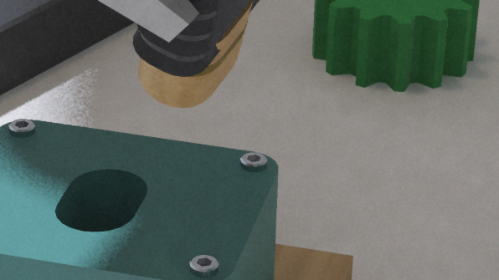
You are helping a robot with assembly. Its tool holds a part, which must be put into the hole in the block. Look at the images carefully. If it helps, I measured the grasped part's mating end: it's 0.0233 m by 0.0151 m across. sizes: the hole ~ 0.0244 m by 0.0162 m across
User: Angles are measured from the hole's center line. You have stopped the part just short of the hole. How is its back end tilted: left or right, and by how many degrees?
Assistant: Right, 8°
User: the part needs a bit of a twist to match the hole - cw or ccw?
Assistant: ccw
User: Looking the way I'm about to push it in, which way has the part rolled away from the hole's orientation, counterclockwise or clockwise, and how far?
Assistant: Clockwise, 12°.
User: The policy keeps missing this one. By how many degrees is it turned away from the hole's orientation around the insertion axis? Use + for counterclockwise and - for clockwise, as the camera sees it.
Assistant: -12°
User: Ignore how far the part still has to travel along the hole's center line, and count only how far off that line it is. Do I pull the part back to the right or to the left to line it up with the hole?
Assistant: left
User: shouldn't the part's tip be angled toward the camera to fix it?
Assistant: yes
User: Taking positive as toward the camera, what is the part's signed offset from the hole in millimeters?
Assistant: +6 mm
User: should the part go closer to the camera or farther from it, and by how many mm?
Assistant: farther from the camera, 6 mm
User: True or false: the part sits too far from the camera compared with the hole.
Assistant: False
